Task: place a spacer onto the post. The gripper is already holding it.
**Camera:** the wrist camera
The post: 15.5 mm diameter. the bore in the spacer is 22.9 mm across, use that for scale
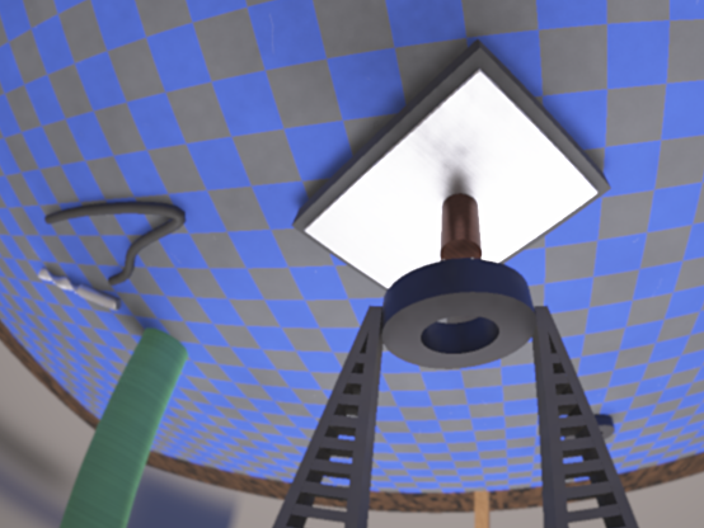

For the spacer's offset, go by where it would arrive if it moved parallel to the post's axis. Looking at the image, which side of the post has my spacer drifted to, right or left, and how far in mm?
Left, 2 mm

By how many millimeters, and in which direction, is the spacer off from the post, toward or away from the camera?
4 mm toward the camera

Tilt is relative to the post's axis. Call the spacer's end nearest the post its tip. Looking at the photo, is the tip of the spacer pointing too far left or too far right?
It's pointing too far left.

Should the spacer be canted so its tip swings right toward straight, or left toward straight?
Right

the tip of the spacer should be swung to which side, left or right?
right

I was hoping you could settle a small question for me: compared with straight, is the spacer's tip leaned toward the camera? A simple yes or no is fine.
Yes
